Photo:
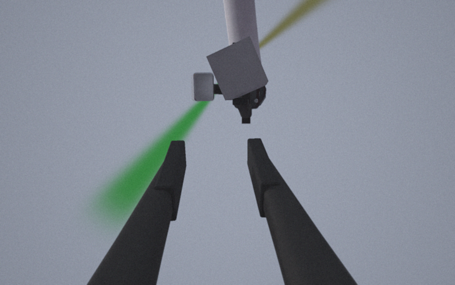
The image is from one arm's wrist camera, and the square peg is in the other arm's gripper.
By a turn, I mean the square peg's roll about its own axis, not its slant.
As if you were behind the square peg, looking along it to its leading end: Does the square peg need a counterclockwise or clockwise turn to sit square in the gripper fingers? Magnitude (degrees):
23 deg counterclockwise

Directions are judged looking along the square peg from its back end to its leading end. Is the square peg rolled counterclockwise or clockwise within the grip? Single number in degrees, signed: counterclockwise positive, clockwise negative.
-23

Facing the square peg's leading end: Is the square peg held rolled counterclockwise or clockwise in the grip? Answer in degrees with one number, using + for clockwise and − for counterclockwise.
-23

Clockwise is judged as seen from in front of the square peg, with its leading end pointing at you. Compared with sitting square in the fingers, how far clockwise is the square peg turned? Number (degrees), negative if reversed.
-23
